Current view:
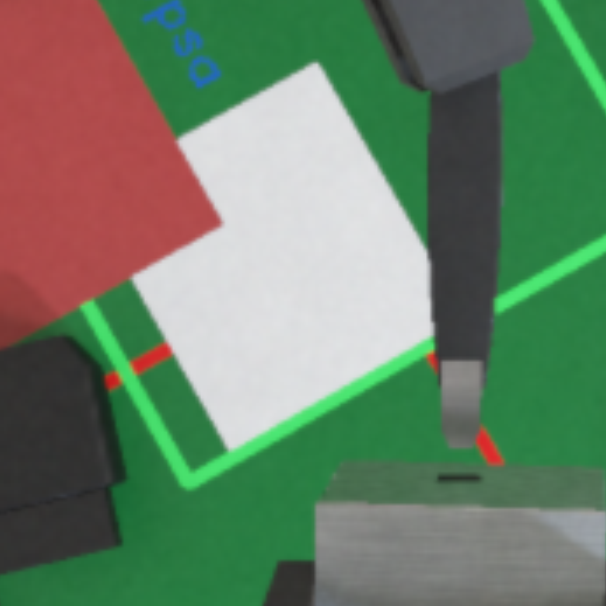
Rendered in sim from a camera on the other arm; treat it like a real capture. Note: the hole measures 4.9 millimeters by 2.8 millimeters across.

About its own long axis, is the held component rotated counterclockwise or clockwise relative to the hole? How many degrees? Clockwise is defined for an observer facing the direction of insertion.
Hard to tell from this view: probably between 28° clockwise and 14° counterclockwise. A closer look or another angle would help.
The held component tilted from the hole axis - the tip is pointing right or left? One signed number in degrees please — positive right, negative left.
0
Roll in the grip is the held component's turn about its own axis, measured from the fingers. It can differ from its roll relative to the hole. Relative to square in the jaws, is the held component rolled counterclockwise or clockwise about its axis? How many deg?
Unclear from this view: probably between 55° clockwise and 13° clockwise. A closer look or another angle would help.
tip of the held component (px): (461, 446)
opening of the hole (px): (459, 478)
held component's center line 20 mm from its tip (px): (463, 265)
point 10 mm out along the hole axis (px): (460, 389)
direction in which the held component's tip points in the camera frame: [-0.02, 0.99, 0.14]
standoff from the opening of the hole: 3.9 mm
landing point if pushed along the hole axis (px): (461, 481)
